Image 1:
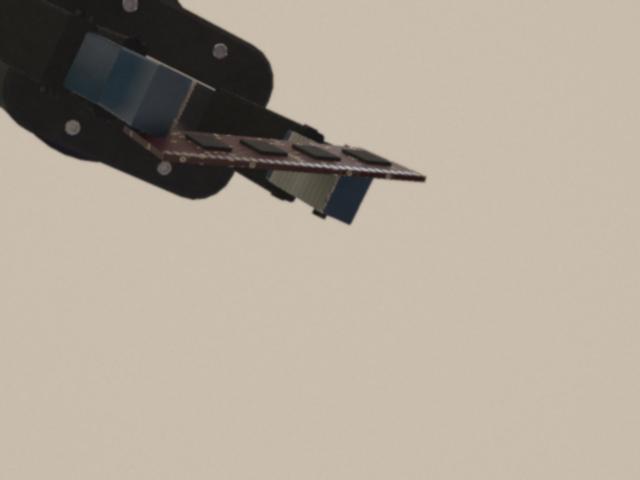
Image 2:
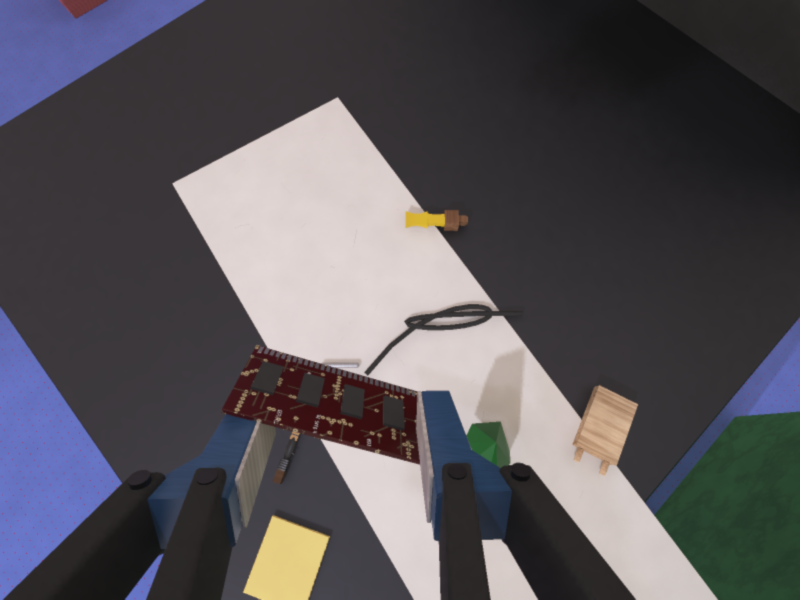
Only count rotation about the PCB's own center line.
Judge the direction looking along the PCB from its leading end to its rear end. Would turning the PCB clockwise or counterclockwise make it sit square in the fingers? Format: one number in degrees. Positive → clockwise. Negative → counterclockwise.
19

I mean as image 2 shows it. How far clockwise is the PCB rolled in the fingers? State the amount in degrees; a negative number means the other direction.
19
